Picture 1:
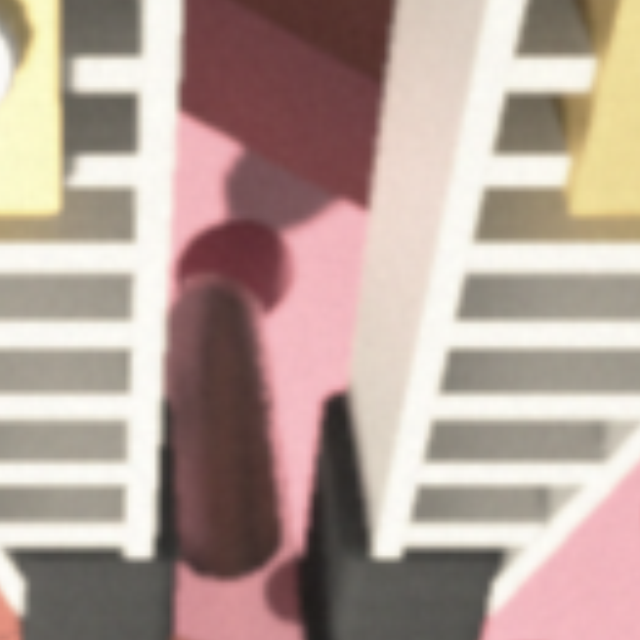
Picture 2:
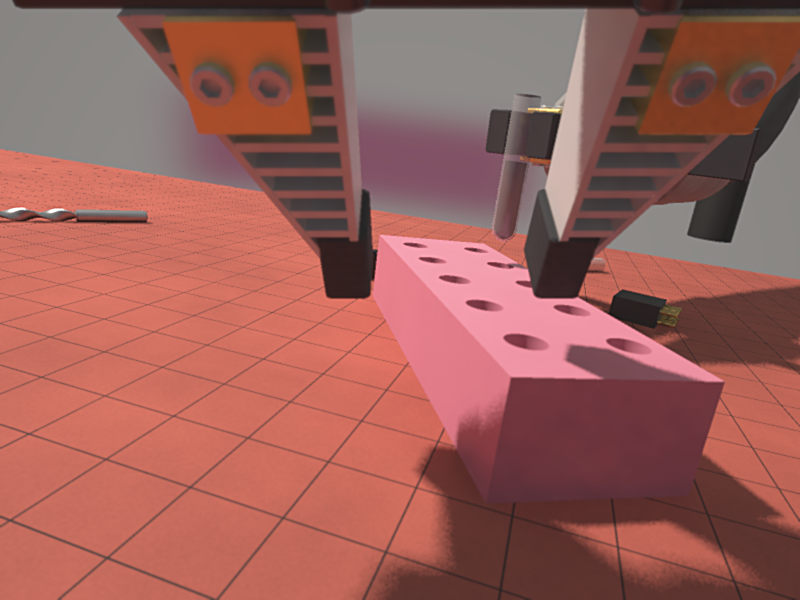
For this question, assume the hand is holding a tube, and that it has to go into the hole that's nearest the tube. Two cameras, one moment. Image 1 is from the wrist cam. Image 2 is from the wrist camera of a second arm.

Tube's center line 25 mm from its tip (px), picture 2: [513, 176]
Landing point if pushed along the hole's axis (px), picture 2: [498, 262]
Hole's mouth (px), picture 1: [234, 273]
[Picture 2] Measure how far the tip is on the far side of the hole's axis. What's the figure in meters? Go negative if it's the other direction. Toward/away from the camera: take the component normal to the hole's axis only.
0.0041
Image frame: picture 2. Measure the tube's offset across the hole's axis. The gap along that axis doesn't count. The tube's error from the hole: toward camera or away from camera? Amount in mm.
Away from camera, 4.1 mm.
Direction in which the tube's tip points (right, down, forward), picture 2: [-0.12, 0.95, 0.28]
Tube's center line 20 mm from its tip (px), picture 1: [219, 447]
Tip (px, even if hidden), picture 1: [205, 303]
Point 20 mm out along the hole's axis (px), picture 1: [250, 407]
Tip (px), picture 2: [502, 240]
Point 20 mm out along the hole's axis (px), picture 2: [509, 214]
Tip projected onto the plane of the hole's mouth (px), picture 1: [200, 246]
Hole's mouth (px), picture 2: [500, 265]
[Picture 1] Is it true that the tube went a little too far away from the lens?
No
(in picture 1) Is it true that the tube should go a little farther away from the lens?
Yes
